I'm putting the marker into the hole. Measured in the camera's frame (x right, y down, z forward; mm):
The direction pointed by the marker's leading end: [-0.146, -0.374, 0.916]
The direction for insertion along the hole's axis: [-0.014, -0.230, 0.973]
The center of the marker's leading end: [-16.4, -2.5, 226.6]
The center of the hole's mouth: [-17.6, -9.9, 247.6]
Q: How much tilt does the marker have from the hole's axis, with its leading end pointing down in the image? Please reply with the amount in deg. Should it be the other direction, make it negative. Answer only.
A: -8.8
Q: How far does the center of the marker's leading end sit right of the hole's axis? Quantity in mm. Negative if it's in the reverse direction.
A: 0.9
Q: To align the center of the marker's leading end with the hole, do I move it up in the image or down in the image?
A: Up
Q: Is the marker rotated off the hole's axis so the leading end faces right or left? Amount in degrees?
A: Left, 7.6 deg
